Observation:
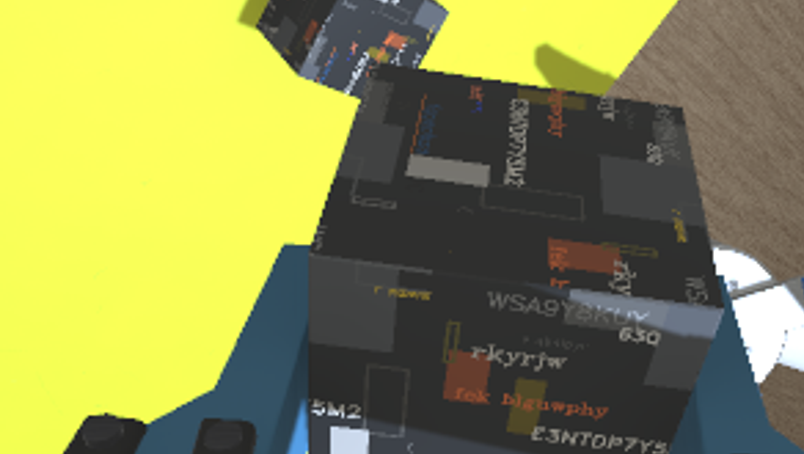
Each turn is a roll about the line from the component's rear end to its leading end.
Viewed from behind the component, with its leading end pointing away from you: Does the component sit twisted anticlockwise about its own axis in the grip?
No
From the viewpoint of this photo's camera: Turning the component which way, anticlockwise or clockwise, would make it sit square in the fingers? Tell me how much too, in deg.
Anticlockwise, 4.5°
